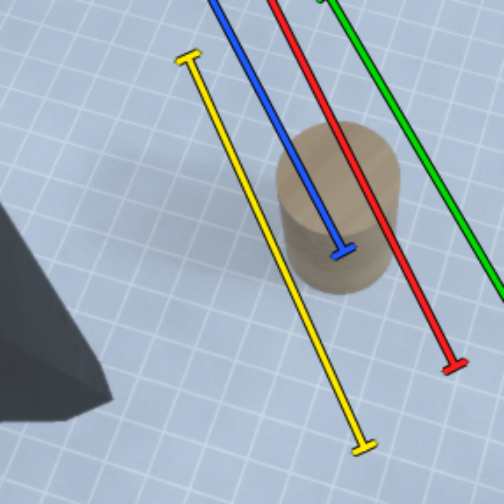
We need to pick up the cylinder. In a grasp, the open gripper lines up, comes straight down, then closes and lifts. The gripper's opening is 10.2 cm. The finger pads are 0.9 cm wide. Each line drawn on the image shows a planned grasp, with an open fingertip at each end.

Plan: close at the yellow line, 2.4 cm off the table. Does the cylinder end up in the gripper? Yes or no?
No
